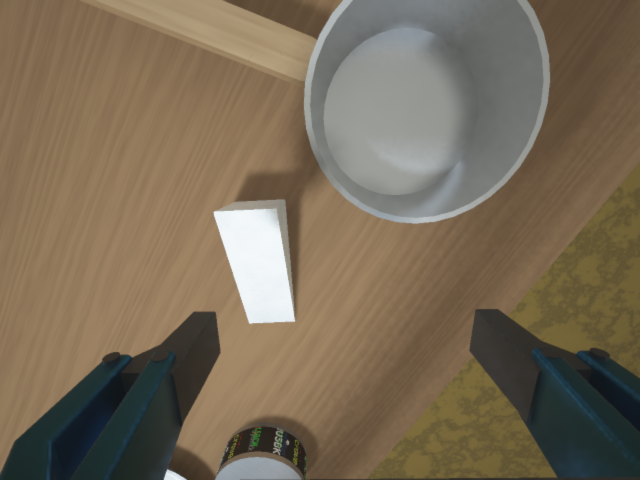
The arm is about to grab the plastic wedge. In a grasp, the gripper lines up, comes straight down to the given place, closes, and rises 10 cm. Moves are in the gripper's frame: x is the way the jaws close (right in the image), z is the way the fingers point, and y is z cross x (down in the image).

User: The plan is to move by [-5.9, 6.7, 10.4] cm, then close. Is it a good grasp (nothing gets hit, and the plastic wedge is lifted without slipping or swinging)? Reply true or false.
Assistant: false

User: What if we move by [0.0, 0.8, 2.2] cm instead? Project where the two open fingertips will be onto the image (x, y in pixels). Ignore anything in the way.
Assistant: [235, 320] and [447, 319]

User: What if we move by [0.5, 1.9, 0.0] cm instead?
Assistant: [233, 370] and [477, 368]

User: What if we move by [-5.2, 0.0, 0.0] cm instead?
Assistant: [97, 334] and [350, 331]

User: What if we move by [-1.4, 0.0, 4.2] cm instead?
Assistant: [219, 289] and [408, 288]

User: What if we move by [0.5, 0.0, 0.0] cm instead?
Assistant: [230, 332] and [484, 330]

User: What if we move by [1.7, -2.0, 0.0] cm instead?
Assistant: [255, 289] and [521, 287]

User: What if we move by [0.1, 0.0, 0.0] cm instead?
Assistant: [220, 332] and [474, 330]

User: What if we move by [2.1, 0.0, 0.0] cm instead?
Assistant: [267, 332] and [521, 330]
